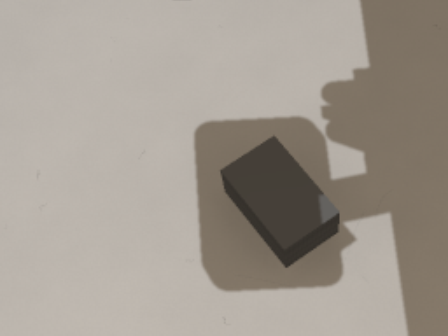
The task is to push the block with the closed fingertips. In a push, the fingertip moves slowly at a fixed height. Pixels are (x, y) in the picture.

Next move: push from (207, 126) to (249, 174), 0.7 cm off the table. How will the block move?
It slides along with almost no turn.
